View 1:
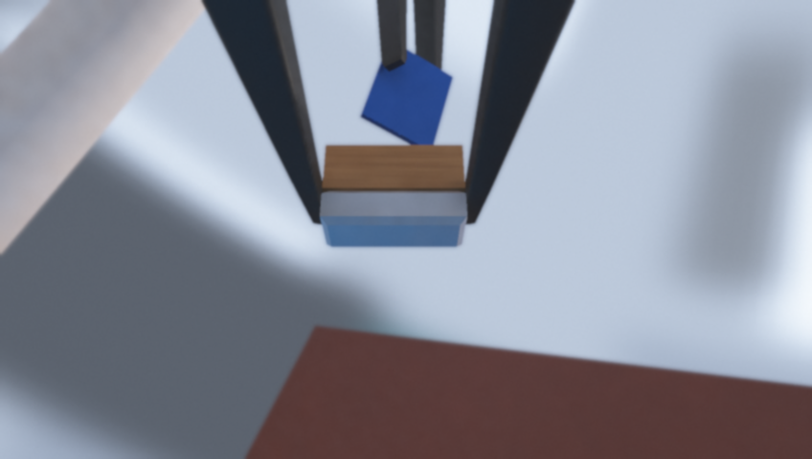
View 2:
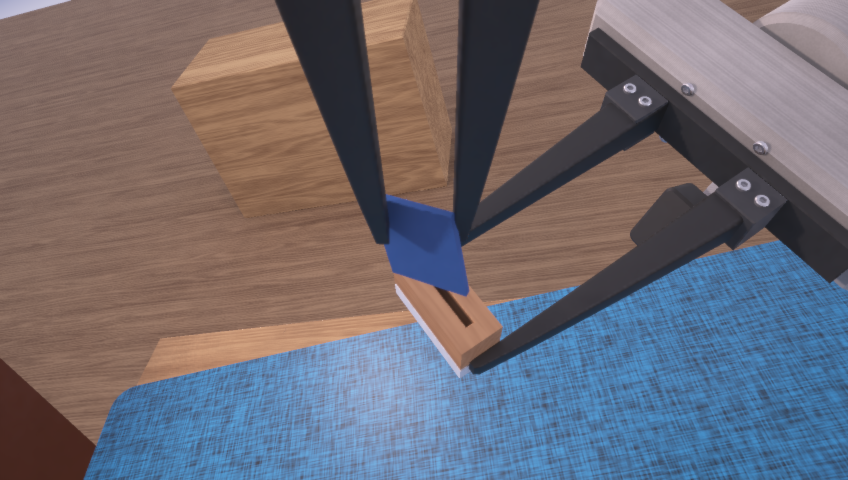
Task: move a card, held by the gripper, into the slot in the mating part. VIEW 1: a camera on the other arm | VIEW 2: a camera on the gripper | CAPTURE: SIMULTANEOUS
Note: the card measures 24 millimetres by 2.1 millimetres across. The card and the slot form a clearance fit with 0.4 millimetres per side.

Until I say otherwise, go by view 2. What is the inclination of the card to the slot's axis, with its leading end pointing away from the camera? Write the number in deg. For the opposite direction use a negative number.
-12

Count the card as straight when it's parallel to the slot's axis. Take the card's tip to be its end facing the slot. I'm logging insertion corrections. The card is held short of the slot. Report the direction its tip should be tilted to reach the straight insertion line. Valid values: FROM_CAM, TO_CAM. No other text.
FROM_CAM

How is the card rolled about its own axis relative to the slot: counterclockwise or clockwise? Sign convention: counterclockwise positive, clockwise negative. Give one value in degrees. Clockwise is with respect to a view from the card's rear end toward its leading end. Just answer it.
28

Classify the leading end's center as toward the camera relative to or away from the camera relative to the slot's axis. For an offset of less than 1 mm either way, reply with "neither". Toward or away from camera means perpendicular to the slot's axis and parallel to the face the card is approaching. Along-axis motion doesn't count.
Toward

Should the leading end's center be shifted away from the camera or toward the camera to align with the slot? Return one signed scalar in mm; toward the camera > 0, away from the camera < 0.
-3

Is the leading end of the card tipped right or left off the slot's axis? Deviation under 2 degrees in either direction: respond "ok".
Right

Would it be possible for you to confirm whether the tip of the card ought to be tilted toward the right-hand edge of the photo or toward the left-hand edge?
It ought to be tilted toward the left-hand edge.

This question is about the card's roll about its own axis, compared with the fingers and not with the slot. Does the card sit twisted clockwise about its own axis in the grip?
Yes
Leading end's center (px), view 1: (396, 135)
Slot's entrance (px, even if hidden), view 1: (394, 161)
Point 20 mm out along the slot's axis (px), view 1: (394, 106)
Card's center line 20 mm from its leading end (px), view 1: (412, 86)
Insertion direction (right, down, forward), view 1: [0.00, 0.86, -0.50]
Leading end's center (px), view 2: (430, 281)
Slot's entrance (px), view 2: (445, 293)
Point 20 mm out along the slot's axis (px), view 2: (446, 263)
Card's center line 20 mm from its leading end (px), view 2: (418, 235)
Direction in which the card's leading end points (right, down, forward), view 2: [0.17, 0.67, 0.73]
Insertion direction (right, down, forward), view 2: [0.03, 0.51, 0.86]
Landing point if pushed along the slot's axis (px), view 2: (430, 301)
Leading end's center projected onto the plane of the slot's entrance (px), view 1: (396, 172)

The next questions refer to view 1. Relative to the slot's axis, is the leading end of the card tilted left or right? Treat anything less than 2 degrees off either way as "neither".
Left
